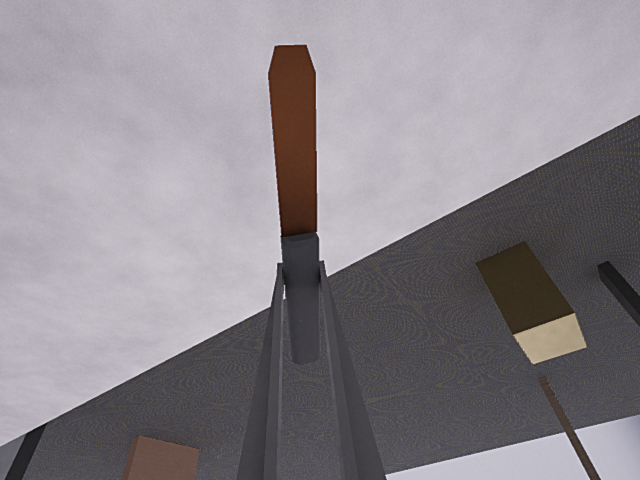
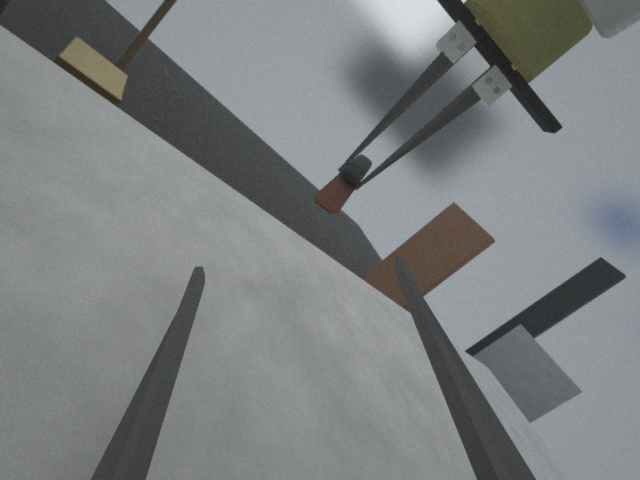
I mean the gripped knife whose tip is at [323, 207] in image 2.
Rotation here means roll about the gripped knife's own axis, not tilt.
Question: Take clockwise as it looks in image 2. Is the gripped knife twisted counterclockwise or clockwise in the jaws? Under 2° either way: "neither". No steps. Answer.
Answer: Counterclockwise
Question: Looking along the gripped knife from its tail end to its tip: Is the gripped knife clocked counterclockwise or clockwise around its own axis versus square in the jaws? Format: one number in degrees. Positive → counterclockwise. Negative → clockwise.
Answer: -12
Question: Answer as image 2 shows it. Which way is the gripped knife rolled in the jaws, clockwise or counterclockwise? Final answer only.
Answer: Counterclockwise
